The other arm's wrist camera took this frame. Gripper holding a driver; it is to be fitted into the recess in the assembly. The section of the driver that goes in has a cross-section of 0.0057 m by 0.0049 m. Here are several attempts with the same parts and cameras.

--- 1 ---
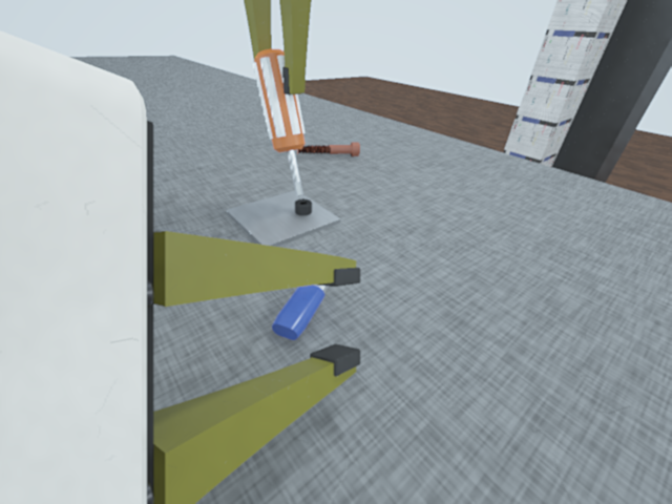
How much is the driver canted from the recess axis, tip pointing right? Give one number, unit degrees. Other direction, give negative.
11
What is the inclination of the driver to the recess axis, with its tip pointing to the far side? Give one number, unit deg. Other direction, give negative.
-18

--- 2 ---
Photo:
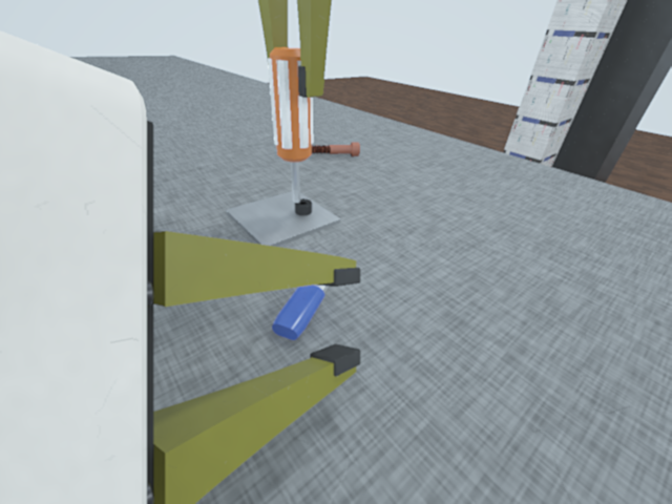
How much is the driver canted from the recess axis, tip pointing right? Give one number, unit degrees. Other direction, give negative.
1
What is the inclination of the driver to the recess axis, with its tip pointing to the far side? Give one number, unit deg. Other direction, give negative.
0

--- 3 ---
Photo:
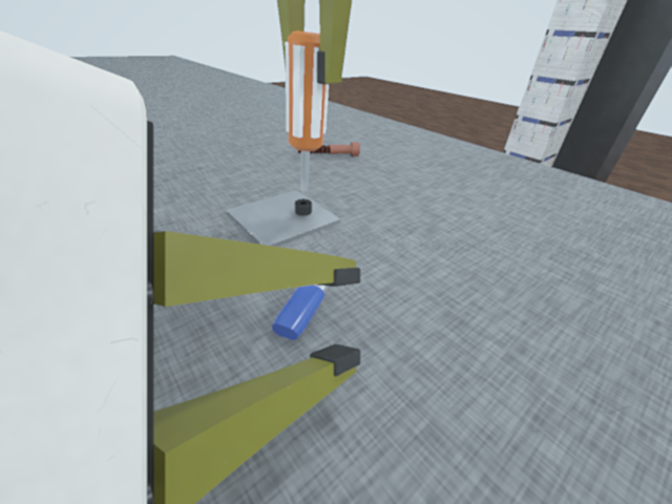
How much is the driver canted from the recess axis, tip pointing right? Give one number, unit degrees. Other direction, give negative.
-2
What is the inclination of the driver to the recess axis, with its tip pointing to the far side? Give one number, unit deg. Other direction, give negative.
3

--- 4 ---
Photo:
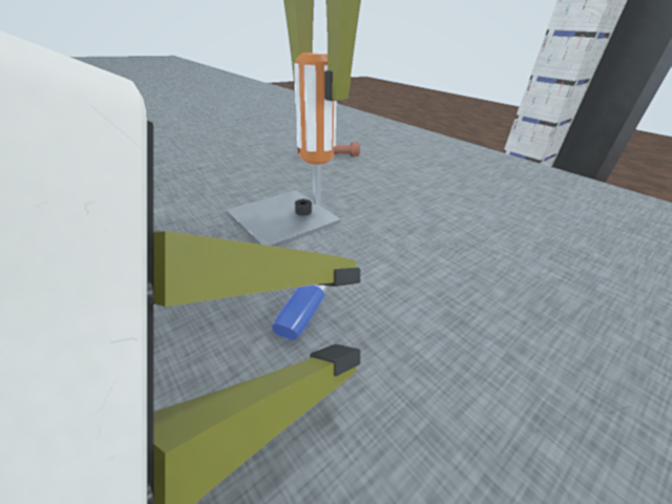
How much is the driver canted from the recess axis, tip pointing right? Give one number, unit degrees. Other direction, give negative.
1
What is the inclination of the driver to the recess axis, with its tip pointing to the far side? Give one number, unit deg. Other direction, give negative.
-2

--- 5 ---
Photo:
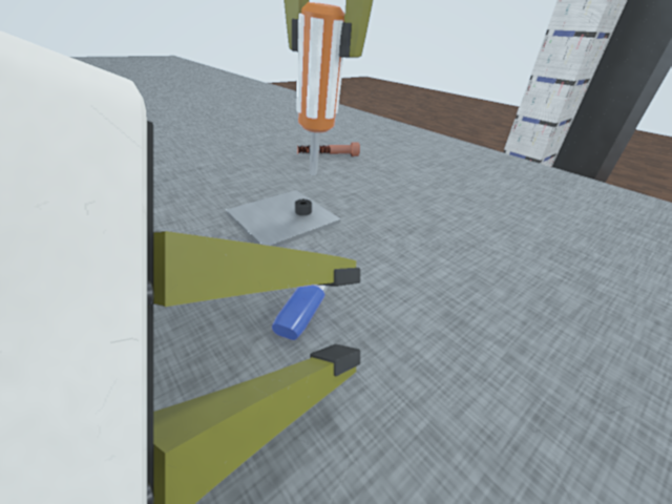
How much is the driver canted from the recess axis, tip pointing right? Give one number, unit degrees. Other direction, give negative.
-3
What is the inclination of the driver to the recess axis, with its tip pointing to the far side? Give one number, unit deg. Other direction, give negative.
6

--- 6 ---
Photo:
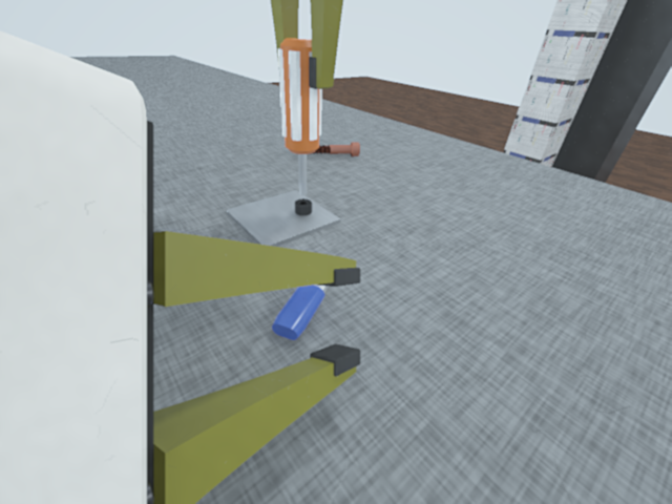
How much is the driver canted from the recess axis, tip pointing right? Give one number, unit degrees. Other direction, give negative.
0
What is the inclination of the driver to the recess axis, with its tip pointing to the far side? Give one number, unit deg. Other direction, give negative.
0

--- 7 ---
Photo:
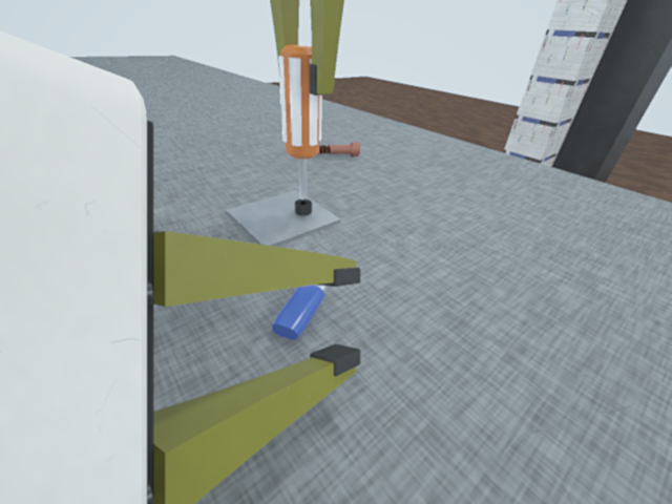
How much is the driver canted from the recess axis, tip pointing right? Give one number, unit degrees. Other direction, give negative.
0
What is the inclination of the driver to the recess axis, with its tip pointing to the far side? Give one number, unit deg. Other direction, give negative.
0

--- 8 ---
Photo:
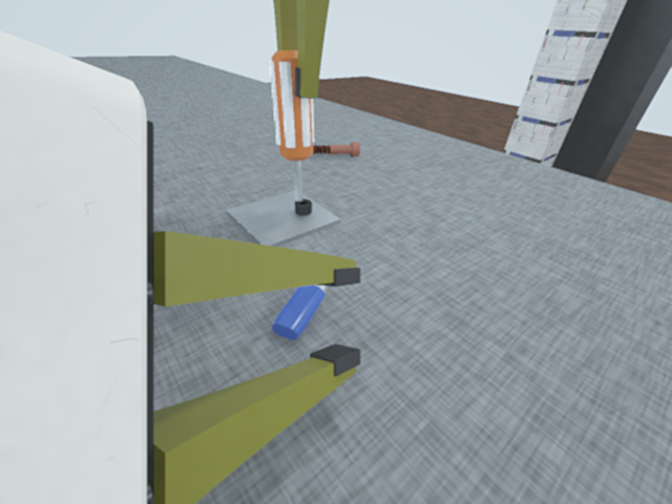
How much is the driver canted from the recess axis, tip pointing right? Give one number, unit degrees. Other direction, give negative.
2
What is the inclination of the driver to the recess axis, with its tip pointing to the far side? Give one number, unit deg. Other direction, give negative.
-2
